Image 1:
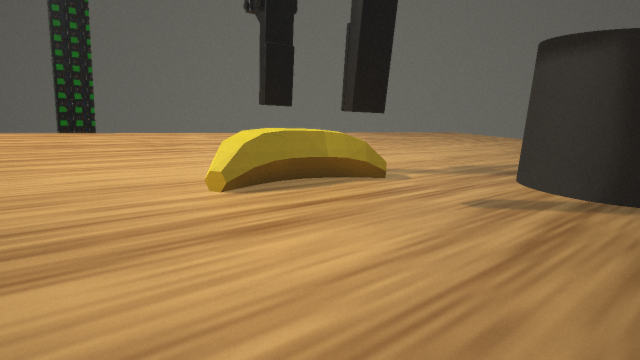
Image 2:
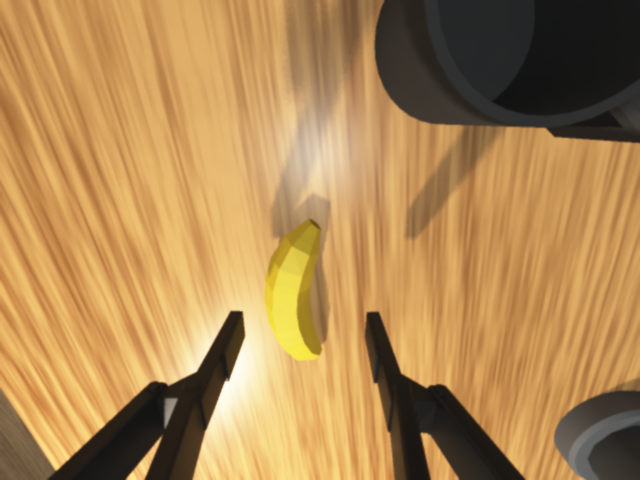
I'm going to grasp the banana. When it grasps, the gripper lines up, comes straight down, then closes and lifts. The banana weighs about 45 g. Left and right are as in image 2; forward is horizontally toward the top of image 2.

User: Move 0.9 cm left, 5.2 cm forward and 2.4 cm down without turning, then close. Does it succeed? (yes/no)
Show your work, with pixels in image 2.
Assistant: Open fingertips: (231, 225) and (350, 226)
Their height above the table: 1.3 cm
Way in: clear.
The fingers overlap it by 0.5 cm from their tips.
They meet a corner or a slope.
That's too steep for friction to hold.
Answer: no

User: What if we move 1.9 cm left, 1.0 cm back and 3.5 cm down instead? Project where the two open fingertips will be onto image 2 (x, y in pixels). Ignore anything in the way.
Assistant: (232, 303) and (331, 304)

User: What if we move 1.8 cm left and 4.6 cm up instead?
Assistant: (179, 388) and (339, 389)

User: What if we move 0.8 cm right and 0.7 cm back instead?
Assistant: (258, 333) and (377, 334)
